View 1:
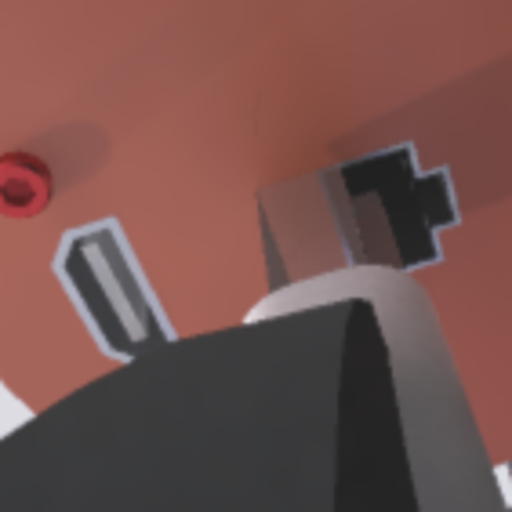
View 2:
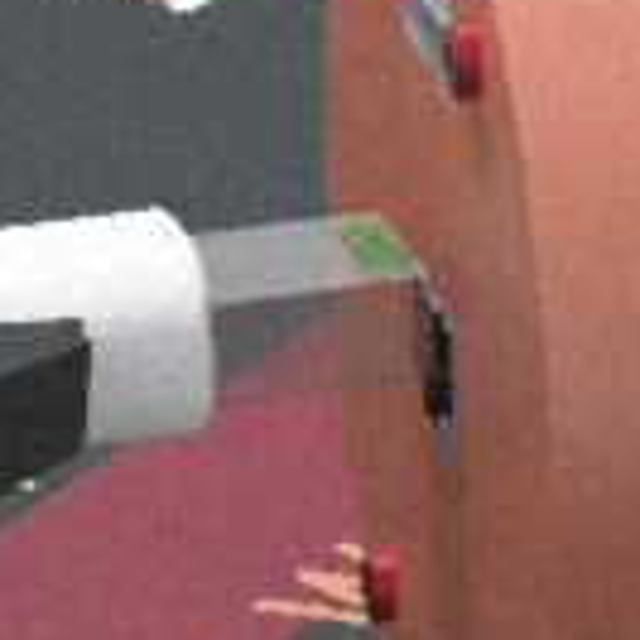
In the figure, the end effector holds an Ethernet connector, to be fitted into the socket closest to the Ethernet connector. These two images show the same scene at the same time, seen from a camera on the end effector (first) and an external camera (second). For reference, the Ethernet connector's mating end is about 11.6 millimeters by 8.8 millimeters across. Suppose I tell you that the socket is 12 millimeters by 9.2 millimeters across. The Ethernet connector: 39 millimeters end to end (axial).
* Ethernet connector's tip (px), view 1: (318, 235)
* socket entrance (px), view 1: (382, 217)
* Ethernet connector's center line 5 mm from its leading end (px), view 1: (326, 270)
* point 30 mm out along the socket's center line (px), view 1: (479, 511)
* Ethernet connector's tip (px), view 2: (406, 289)
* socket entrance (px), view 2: (432, 349)
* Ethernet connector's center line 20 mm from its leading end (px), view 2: (111, 329)
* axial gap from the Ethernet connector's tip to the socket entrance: 2 mm
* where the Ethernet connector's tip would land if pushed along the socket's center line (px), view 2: (437, 286)
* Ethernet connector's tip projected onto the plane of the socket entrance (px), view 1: (314, 219)
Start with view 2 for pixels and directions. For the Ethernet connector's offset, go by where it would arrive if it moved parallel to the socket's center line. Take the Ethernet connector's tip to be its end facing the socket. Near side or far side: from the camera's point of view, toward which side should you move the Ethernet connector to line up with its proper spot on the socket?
Far side
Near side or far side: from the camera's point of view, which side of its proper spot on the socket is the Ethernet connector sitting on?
Near side
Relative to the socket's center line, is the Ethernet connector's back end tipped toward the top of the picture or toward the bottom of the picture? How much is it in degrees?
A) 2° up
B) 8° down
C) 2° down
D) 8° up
C
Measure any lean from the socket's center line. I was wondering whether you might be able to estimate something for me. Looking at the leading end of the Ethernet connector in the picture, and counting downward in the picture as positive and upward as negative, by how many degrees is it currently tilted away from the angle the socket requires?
-2°
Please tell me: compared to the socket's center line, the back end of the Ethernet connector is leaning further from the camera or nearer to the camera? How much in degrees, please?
nearer, 5°
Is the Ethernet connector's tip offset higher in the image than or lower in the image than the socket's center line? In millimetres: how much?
higher, 4 mm
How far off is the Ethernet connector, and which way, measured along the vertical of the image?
4 mm toward the top
